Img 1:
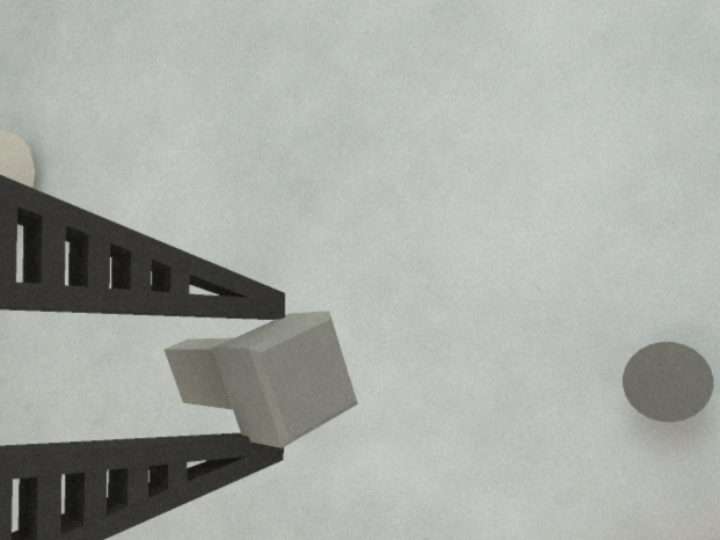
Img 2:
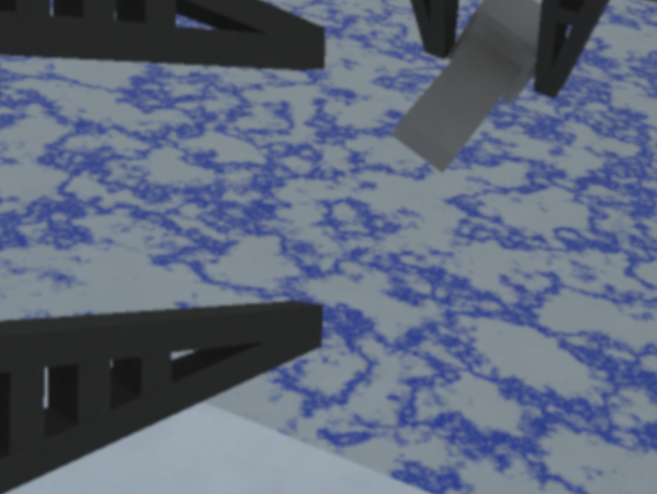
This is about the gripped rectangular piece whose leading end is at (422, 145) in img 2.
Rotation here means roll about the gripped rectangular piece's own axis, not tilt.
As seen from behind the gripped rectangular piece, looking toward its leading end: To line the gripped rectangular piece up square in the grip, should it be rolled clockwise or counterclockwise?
clockwise
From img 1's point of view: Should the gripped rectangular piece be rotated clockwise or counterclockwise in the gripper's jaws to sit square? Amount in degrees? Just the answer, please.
22° clockwise
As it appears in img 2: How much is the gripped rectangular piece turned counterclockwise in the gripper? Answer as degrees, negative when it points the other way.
-22
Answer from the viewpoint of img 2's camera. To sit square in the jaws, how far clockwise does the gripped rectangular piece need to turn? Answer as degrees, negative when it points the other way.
-22
